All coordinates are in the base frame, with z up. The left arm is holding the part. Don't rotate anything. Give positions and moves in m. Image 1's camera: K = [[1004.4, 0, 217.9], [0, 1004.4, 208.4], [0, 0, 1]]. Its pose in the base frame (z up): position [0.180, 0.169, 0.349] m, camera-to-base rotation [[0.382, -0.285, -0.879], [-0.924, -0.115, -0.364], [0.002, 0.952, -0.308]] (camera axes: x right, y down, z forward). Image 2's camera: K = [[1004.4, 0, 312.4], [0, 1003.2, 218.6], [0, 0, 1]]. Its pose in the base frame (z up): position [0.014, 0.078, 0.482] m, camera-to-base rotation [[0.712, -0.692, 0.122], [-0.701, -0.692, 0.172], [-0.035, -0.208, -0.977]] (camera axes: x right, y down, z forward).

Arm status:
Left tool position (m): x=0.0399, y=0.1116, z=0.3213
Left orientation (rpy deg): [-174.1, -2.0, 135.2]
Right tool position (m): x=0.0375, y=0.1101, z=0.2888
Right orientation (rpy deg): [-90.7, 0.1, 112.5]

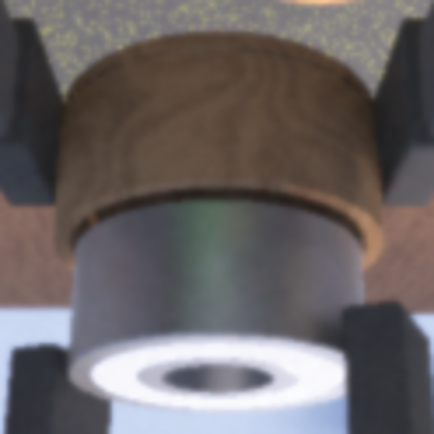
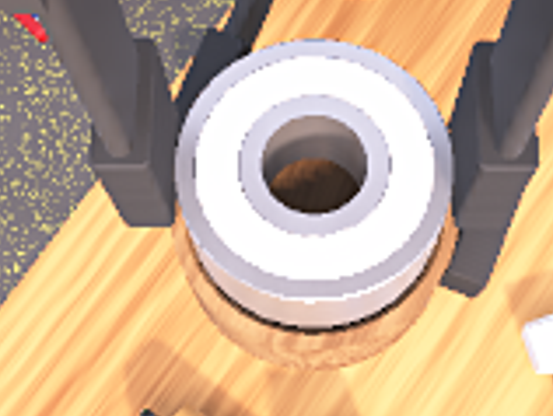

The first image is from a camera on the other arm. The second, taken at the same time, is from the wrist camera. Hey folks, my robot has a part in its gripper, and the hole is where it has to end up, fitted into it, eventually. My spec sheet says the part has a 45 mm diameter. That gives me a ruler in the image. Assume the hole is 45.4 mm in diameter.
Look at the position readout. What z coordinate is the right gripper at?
0.2888 m
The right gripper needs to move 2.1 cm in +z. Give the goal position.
x=0.0375, y=0.1101, z=0.3098
